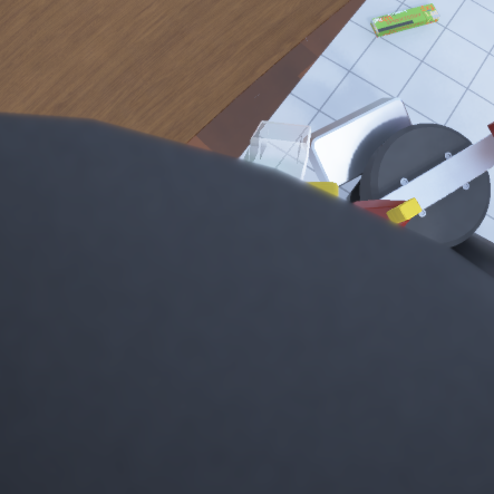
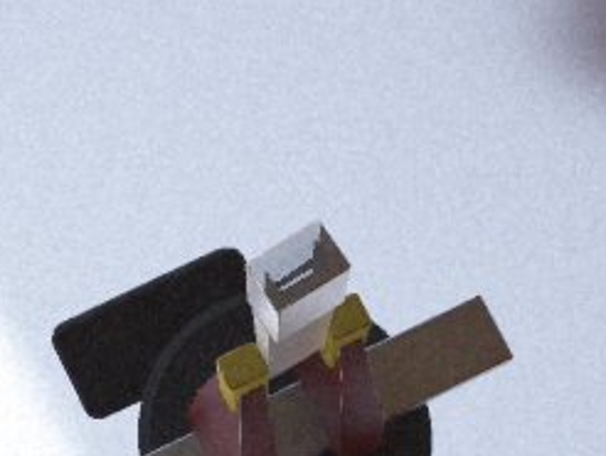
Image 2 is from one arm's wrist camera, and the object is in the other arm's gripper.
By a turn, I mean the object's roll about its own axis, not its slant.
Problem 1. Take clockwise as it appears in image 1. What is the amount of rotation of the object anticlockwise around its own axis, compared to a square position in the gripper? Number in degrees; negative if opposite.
-6

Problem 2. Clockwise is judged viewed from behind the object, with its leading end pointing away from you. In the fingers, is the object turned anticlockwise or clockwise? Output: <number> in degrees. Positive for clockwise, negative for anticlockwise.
6

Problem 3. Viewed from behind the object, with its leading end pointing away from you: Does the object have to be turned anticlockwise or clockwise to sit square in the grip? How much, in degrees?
Anticlockwise, 6°

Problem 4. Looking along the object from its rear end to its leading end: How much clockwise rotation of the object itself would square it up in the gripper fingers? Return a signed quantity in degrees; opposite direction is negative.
-6

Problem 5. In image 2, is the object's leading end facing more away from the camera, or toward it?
Toward
